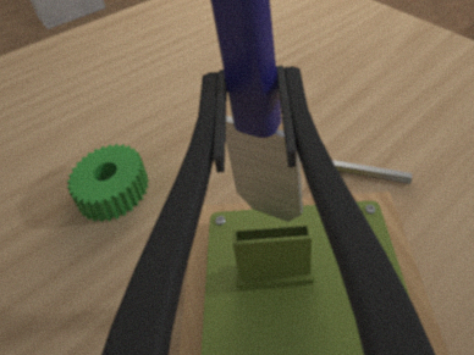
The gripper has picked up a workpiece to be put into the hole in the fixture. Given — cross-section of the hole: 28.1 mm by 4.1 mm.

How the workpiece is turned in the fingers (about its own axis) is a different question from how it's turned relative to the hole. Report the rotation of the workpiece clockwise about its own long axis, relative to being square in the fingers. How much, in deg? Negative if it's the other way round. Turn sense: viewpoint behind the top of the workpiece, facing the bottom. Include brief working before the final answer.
Across its bottom, its midline runs from (253, 207) to (288, 220)
Square in the fingers, that would run from (251, 216) to (290, 212)
So it's rolled about 28° clockwise
Answer: +28
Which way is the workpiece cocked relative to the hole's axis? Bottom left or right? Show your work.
Bottom at (270, 214)
50 mm back along its center line: (256, 116)
If it were straight, that would be at (263, 120)
The difference has a component of 6.6 px left
At about 3.22 px/mm, that's 6.6 / 3.22 = 2.0 mm
Its top leans asin(2.0 / 50) = 2° that way, so its bottom points right
Answer: Right
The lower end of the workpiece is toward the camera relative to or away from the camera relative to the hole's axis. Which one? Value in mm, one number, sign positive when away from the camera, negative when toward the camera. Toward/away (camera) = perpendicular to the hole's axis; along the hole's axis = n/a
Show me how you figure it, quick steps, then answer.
Bottom at (270, 214), hole at (271, 233)
Gap along the axis ≈ 8.7 mm
Pushed straight in, it lands at (271, 226)
Its miss has a component of 6.6 px away from the camera
Scale that way ≈ 2.42 px/mm
Offset = 6.6 / 2.42 = 2.7 mm
Answer: +2.7
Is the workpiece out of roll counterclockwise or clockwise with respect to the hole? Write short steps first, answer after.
Across its bottom, its midline runs from (253, 207) to (288, 220)
Matched to the hole, that would run from (251, 216) to (290, 212)
So it's rolled about 28° clockwise
Answer: Clockwise
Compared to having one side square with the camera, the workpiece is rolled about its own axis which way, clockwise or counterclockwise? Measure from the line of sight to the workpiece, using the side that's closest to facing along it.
Clockwise
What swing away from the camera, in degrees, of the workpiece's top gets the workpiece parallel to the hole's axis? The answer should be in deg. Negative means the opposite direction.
-2
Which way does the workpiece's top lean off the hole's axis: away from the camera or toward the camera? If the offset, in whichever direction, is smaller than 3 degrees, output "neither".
neither
